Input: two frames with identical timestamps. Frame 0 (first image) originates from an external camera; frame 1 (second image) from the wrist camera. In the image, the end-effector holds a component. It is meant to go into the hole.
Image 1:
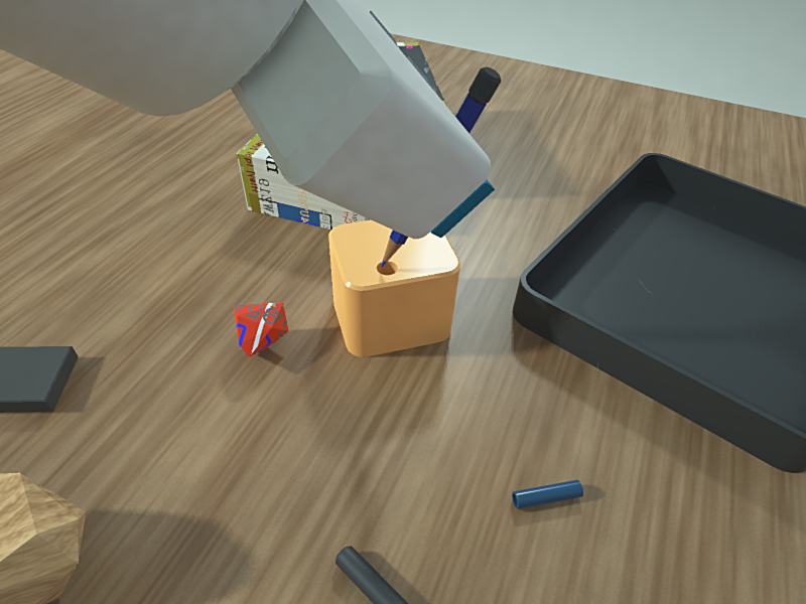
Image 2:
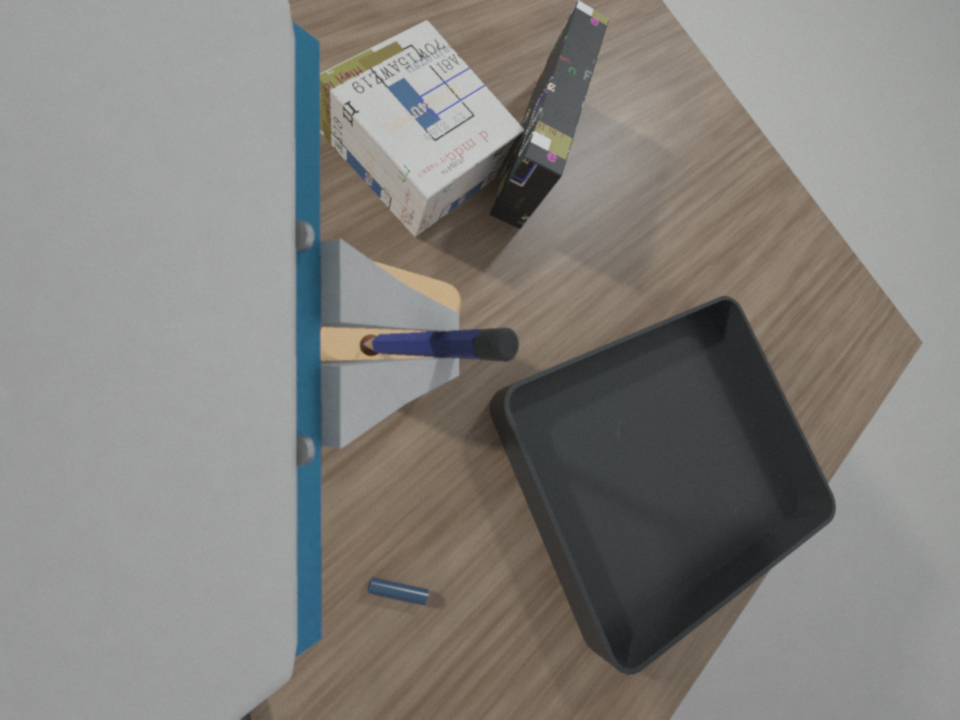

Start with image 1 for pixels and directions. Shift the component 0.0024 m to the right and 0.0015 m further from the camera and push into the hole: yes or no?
No. Swing the component's top 22° to the left and 3° further from the camera, pivoting on its lower end. Then make that move, and push it straight in.
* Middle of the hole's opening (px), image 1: [387, 268]
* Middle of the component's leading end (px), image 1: [381, 266]
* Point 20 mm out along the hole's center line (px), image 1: [387, 231]
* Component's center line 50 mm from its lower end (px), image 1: [432, 176]
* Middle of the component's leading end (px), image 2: [364, 344]
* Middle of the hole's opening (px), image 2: [371, 345]
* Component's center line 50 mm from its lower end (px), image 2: [421, 344]
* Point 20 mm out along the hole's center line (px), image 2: [374, 332]
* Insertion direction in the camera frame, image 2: [-0.29, 0.22, 0.93]
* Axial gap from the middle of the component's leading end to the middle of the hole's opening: 0.0022 m
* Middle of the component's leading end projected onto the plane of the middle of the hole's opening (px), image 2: [364, 345]
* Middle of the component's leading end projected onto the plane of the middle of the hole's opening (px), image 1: [381, 270]
